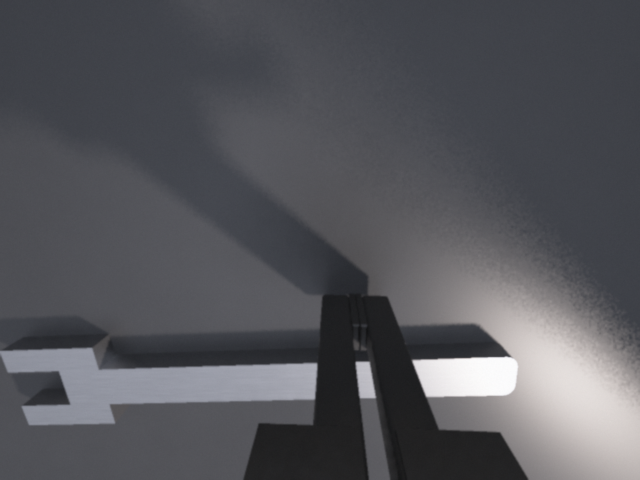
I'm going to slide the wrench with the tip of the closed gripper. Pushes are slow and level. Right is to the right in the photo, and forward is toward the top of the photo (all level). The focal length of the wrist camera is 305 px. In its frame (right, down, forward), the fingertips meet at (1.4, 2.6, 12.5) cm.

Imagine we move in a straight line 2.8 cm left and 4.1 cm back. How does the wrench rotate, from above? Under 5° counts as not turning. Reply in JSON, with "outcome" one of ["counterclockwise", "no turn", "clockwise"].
{"outcome": "clockwise"}
